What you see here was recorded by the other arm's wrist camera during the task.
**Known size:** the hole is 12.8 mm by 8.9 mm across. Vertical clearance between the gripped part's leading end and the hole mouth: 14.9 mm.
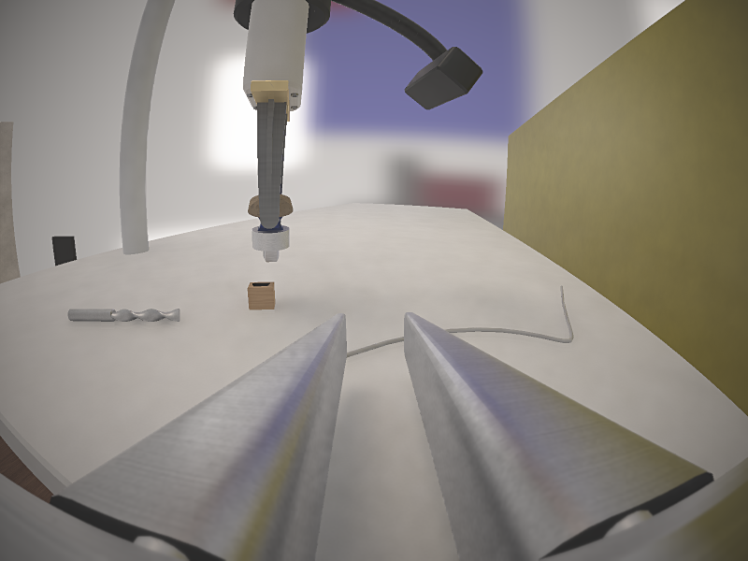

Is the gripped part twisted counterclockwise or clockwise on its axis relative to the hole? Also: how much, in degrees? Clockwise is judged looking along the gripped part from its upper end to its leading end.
Hard to tell from this view: probably between 7.0° clockwise and 24.0° counterclockwise. A closer look or another angle would help.
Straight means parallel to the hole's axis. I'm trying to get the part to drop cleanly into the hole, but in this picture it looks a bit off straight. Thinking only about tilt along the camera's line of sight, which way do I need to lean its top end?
Away from the camera
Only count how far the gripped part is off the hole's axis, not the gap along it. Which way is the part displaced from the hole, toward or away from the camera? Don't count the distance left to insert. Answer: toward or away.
away
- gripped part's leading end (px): (271, 260)
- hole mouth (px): (261, 284)
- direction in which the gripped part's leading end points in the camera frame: [-0.09, 0.89, 0.44]
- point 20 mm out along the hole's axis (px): (259, 256)
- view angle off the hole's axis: 74.3°
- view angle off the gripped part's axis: 66.6°
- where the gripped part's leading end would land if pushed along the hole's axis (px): (272, 280)
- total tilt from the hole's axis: 11.6°
